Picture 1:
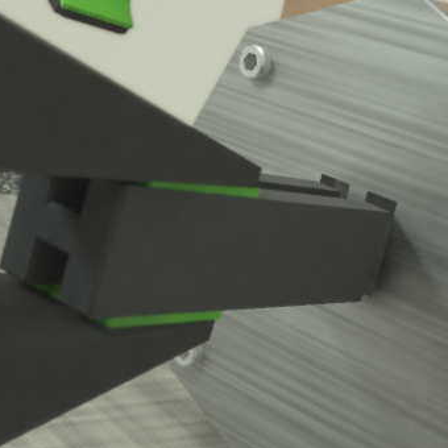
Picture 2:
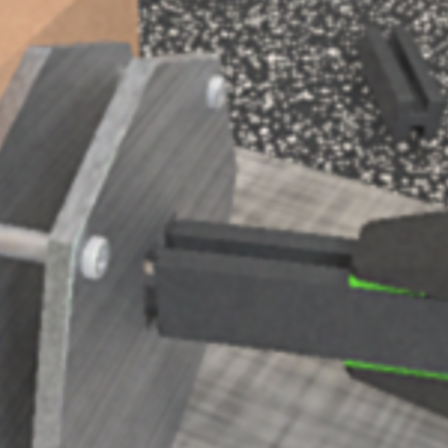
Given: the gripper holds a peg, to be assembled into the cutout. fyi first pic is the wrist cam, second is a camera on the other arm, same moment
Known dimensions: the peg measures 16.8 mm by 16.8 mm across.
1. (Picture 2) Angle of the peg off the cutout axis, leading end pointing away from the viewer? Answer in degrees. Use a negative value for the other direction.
-2

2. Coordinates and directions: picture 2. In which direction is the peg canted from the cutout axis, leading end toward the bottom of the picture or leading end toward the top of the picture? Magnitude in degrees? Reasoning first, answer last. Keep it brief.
Leading end at (166, 276)
50 mm back along its center line: (423, 308)
If it were straight, that would be at (419, 332)
The difference has a component of 23.7 px toward the top of the picture
At about 5.33 px/mm, that's 23.7 / 5.33 = 4.4 mm
Its rear end leans asin(4.4 / 50) = 5° that way, so its leading end points toward the bottom of the picture
=> 5° down

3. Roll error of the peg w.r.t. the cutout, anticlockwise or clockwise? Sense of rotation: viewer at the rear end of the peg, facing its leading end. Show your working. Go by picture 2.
Across its leading end, its midline runs from (164, 243) to (169, 309)
Matched to the cutout, that would run from (164, 243) to (169, 308)
So it's rolled about 2° clockwise
=> clockwise

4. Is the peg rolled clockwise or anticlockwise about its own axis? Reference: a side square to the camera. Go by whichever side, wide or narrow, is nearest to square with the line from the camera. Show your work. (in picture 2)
Across its leading end, its midline runs from (164, 243) to (169, 309)
Square to the camera, that would run from (171, 236) to (162, 316)
So it's rolled about 36° anticlockwise
=> anticlockwise

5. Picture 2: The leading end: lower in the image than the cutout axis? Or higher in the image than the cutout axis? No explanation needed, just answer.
lower

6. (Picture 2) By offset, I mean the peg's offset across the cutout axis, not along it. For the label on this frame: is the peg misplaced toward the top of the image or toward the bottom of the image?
Bottom

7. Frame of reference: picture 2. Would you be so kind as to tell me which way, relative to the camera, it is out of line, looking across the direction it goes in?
Away from the camera

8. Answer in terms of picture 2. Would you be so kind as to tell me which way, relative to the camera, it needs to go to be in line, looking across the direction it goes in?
Toward the camera

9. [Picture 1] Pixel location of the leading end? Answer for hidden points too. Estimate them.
(339, 240)

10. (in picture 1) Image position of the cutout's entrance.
(346, 234)

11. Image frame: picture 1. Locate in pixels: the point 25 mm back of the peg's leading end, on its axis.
(249, 236)

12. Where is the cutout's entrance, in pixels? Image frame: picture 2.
(161, 269)

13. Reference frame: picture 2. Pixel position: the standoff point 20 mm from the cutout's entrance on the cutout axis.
(259, 290)

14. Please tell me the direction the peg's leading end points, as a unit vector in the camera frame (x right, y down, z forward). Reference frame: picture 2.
[-0.97, -0.14, 0.17]

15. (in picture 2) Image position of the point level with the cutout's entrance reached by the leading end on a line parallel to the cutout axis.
(161, 275)

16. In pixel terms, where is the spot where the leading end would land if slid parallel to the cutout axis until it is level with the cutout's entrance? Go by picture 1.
(343, 240)

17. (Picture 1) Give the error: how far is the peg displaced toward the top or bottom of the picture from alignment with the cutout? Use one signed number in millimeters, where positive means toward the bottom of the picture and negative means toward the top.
+1.1 mm
